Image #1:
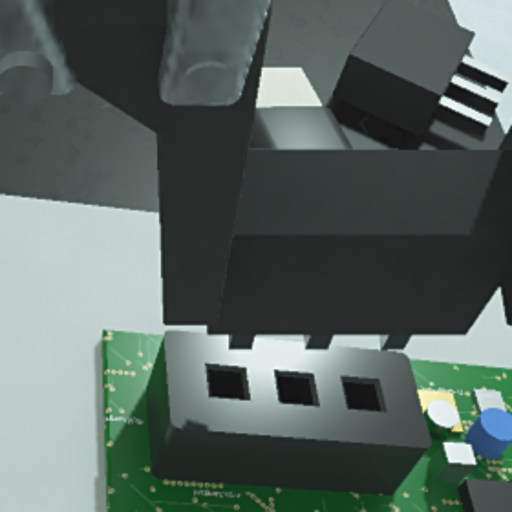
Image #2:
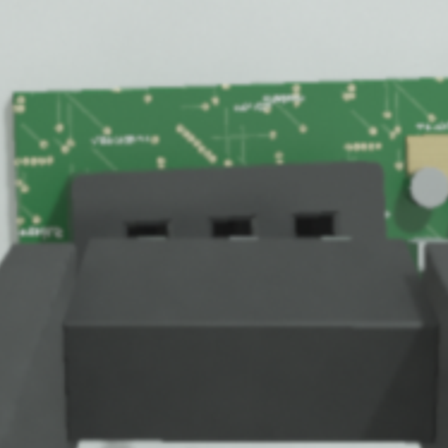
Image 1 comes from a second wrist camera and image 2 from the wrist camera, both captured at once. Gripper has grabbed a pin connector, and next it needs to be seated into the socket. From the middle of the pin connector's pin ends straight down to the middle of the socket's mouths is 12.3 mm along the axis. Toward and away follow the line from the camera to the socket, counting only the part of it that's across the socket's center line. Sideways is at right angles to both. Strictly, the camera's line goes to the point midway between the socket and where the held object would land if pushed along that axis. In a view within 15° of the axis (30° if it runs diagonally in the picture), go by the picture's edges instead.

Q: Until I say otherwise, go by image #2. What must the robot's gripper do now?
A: Swing the pin connector's tail end 10 degrees to the right and 14 degrees toward the top of the picture, pivoting on its leading end. Move the pin connector 1.0 mm to the right. Then push it straight in.
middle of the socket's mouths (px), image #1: (296, 387)
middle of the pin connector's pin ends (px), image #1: (315, 340)
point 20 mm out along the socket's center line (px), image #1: (338, 308)
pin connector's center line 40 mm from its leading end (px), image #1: (373, 192)
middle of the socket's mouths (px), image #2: (233, 241)
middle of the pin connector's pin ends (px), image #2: (244, 249)
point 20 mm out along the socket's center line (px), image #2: (264, 254)
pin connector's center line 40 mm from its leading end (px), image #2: (250, 383)
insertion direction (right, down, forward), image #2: [-0.15, 0.01, 0.99]
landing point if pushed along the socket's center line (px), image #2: (226, 242)
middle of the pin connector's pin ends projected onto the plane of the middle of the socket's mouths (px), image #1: (290, 387)

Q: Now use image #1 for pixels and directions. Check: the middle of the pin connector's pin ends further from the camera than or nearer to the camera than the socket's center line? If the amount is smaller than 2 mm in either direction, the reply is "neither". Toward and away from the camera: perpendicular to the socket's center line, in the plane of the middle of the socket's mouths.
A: neither

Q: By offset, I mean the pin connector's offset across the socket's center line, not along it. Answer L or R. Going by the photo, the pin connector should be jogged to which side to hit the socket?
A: R

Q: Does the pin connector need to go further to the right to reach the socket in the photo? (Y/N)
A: Y
